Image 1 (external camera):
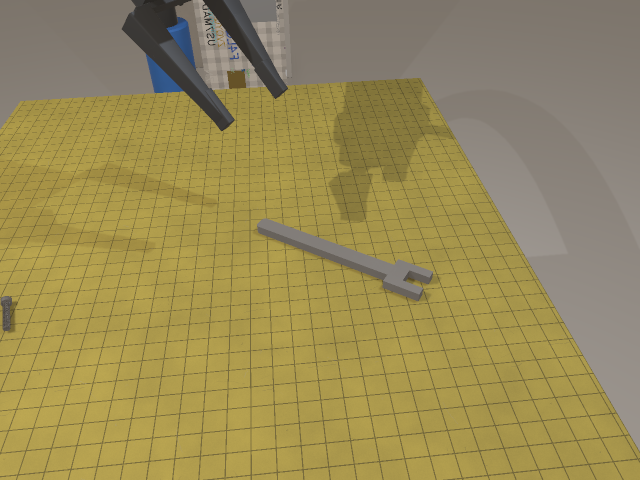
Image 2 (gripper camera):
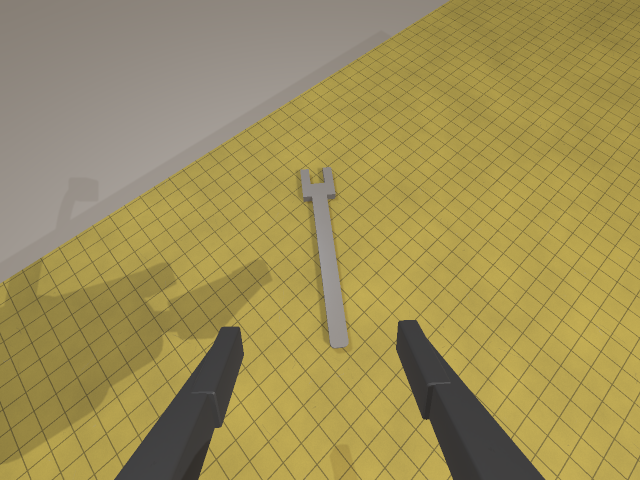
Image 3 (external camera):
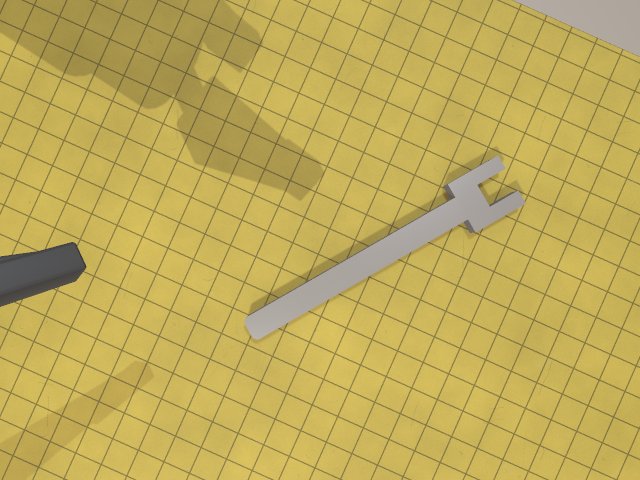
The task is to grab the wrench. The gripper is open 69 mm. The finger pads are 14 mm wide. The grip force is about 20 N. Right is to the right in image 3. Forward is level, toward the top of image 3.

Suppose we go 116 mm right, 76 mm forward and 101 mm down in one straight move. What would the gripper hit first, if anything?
Nothing
